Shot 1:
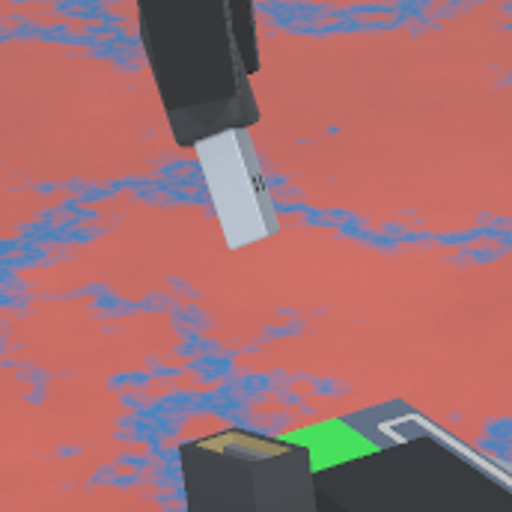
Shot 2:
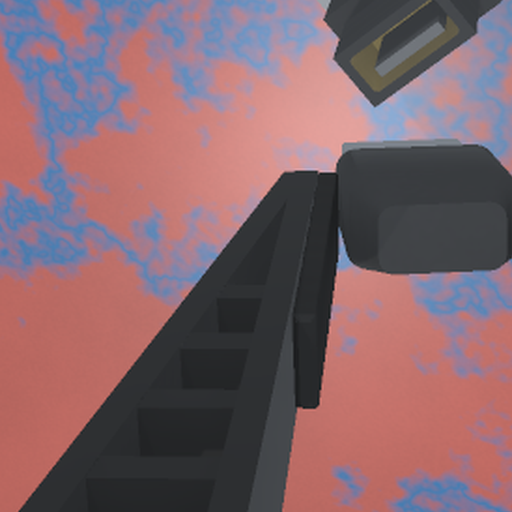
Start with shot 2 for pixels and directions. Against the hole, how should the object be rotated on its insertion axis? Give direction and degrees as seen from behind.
Anticlockwise 38.2°
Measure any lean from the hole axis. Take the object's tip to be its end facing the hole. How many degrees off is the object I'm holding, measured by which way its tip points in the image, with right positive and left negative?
-8.2°
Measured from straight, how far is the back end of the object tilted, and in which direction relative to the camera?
14.6°, toward the camera
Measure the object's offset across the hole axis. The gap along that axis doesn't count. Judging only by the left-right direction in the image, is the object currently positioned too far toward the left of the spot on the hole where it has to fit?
No
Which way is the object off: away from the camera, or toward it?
away
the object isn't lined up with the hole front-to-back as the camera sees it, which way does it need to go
forward, toward the camera
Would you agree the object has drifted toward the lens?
No
